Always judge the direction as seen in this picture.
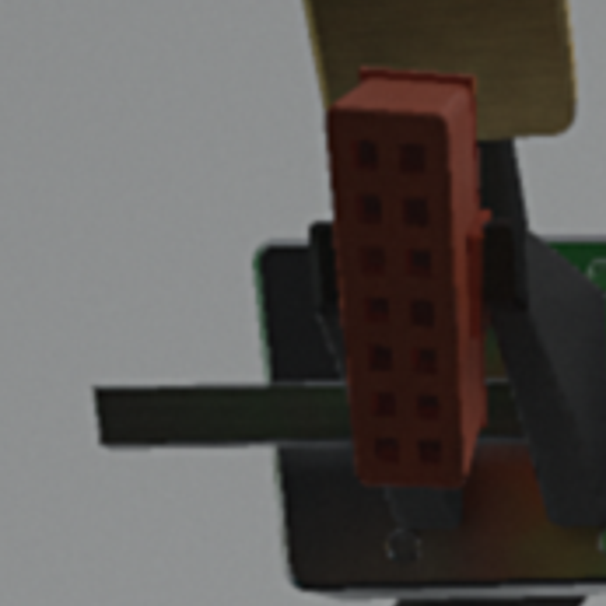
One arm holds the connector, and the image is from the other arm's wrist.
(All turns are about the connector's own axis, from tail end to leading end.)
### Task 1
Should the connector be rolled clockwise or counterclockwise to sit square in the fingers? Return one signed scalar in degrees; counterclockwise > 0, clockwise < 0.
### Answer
4
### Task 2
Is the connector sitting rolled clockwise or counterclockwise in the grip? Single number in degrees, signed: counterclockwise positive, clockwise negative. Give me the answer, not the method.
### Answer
-4
